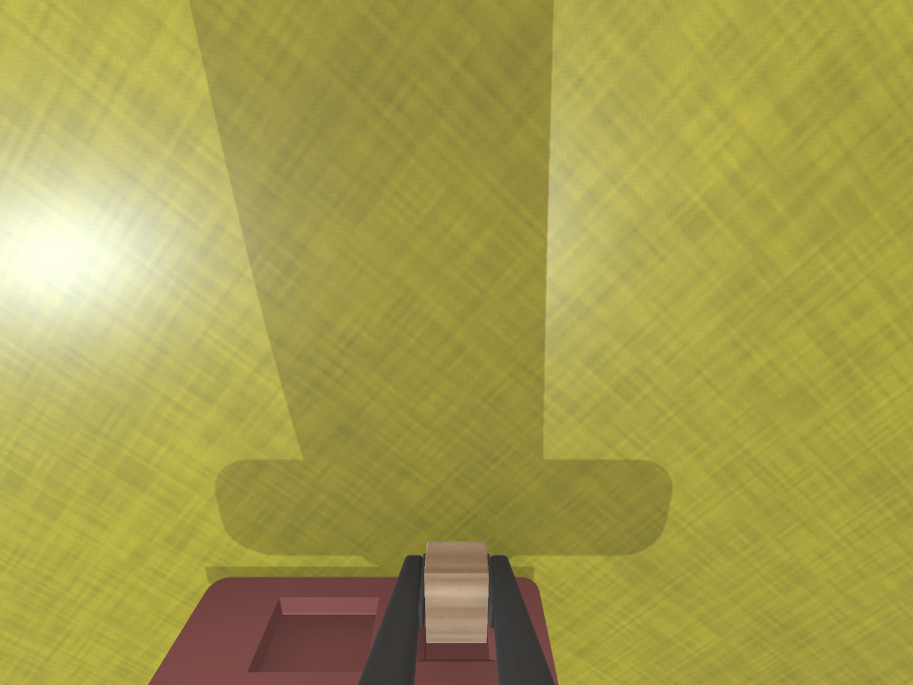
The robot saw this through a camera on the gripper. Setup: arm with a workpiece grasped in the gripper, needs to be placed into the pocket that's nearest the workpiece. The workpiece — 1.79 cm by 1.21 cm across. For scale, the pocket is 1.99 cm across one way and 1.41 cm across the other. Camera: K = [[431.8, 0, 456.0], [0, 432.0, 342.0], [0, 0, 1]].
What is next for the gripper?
It's lined up and straight, so push it straight in.

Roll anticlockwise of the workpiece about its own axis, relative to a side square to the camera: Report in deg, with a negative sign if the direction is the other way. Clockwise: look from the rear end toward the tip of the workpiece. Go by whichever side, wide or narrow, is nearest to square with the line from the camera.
0

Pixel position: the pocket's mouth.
[457, 631]

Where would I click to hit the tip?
[456, 624]

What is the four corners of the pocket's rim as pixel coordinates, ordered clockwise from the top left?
[427, 610], [487, 610], [490, 654], [423, 654]

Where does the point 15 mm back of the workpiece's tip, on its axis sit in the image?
[456, 588]

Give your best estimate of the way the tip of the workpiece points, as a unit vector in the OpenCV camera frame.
[0.00, 0.94, 0.34]

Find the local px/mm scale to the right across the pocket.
3.2

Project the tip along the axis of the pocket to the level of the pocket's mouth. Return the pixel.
[456, 631]

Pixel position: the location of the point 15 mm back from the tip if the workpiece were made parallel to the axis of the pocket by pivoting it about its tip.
[456, 588]

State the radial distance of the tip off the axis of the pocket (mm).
0.3 mm
